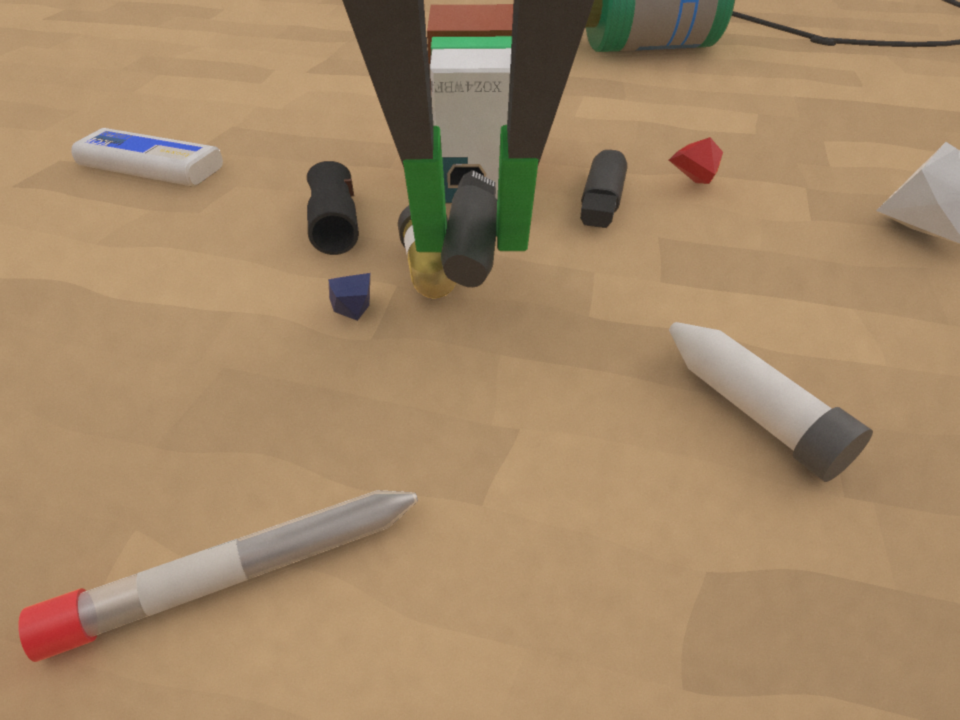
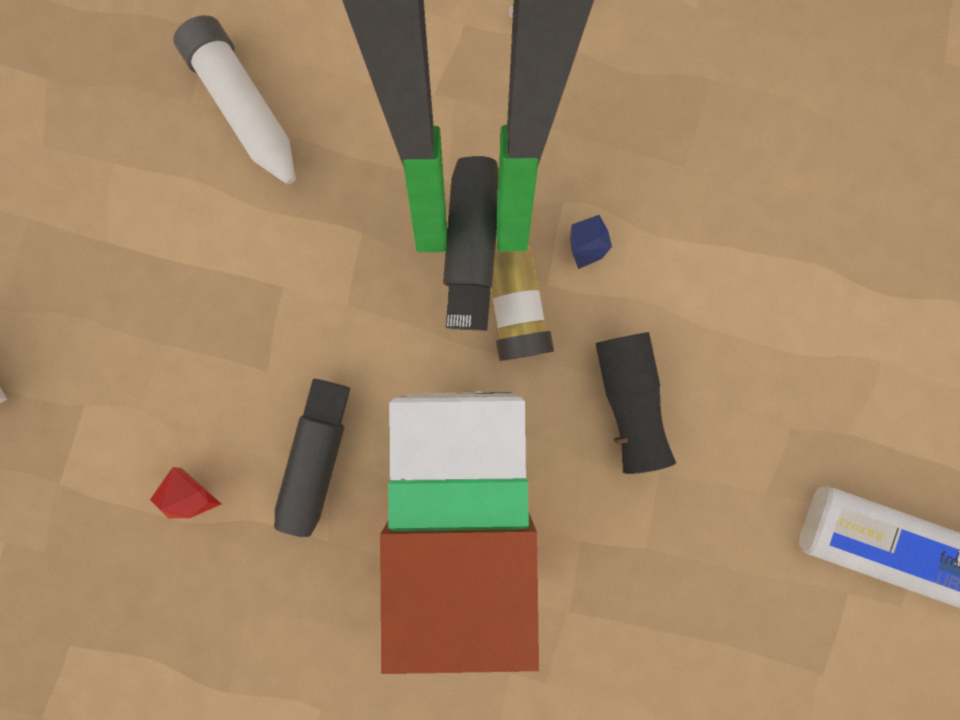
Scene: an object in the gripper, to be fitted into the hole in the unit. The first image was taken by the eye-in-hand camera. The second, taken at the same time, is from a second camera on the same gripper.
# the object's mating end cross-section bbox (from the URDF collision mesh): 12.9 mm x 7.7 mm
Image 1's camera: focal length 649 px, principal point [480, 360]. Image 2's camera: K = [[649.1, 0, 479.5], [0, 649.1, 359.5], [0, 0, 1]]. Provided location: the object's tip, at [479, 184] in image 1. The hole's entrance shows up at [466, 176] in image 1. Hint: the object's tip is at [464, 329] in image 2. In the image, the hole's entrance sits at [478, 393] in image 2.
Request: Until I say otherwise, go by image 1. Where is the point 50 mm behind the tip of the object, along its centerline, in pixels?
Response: [466, 263]
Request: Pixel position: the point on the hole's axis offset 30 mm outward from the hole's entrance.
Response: [466, 215]
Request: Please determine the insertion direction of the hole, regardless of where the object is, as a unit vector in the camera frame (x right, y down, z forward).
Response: [-0.02, -0.68, 0.74]
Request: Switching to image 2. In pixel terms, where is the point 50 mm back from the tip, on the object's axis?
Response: [476, 174]
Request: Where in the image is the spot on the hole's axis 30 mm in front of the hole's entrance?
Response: [477, 302]
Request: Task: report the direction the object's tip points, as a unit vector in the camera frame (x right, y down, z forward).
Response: [-0.08, 1.00, -0.02]
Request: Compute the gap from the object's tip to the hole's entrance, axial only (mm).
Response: 20.8 mm
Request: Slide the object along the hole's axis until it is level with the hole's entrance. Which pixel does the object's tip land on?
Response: [464, 394]
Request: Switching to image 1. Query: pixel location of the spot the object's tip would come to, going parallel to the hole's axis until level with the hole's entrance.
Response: [478, 158]
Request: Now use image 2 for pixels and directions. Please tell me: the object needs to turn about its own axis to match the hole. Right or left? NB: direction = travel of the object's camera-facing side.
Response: right
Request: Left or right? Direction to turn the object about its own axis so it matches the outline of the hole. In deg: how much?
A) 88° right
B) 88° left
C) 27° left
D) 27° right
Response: D
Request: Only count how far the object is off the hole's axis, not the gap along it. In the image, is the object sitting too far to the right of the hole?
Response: No
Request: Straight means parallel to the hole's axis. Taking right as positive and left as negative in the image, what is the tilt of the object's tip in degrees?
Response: -5°
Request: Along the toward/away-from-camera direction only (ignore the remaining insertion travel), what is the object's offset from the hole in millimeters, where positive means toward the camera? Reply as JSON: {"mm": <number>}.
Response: {"mm": 7.1}
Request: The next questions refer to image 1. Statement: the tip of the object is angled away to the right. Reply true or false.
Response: true
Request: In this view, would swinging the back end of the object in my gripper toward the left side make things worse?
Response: Yes
